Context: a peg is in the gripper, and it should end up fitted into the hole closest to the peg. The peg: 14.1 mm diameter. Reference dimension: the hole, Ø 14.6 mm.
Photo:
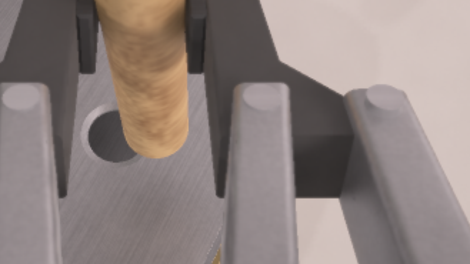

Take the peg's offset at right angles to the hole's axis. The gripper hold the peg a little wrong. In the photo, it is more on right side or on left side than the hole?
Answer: Right side
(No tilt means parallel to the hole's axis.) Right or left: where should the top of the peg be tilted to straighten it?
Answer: right
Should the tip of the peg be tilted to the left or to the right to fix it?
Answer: The tip should be tilted to the left.
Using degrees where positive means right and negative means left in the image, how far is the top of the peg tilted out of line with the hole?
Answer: -4°
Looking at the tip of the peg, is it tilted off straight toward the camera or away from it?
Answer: Away
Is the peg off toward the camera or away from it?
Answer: toward
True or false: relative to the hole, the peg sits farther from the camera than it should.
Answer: False
